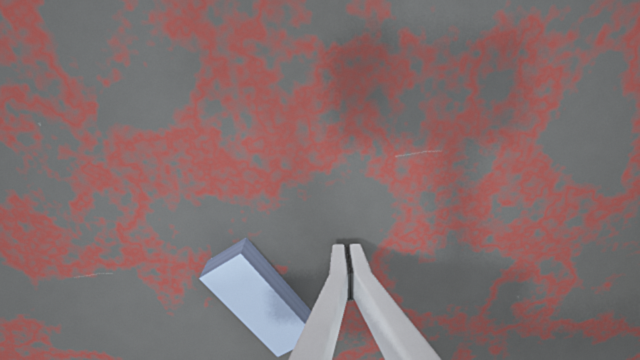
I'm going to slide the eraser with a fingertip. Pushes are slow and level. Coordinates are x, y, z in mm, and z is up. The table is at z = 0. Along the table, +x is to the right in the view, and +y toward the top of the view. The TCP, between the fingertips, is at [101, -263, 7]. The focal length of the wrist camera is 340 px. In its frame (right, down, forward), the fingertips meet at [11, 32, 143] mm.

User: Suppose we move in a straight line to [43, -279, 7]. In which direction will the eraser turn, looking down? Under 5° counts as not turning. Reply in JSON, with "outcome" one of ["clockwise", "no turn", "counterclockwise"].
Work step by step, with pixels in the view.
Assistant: The push goes from [346, 256] to [215, 287].
In the view, it goes mostly left.
The center of mass is at [262, 299].
The push's line passes above the center of mass.
Pushing left, above the center of mass, turns it counterclockwise.
Answer: {"outcome": "counterclockwise"}

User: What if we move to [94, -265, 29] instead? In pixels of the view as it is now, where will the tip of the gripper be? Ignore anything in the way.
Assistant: [332, 298]

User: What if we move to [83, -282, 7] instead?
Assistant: [305, 292]
